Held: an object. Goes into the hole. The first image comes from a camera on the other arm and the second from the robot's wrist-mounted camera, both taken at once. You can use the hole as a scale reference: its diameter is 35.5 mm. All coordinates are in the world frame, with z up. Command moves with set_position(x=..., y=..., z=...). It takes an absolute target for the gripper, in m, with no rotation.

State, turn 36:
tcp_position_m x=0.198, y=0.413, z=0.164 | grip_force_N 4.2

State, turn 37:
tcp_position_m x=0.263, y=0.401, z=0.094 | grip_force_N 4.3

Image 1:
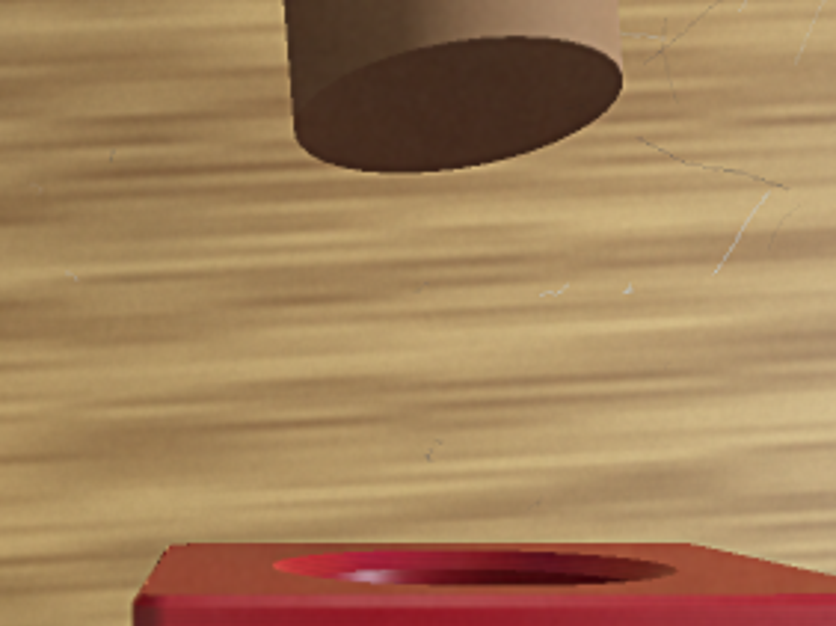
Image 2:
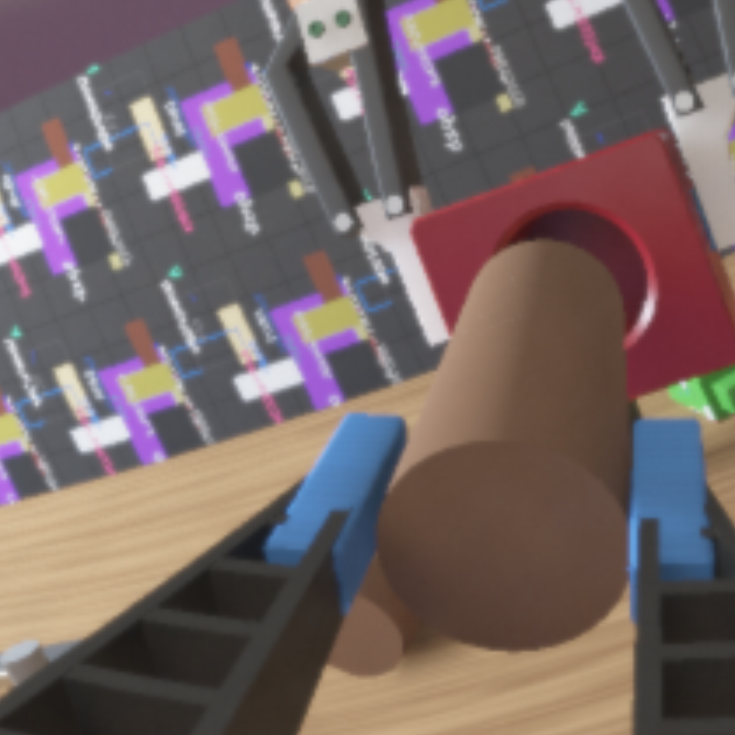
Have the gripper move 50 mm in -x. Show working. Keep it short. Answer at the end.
Now at x=0.263, y=0.401, z=0.094
Move by x=-0.050, y=0.000, z=0.000
x: 0.263 - 0.050 = 0.213
y: 0.401 + 0.000 = 0.401
z: 0.094 + 0.000 = 0.094
=> set_position(x=0.213, y=0.401, z=0.094)
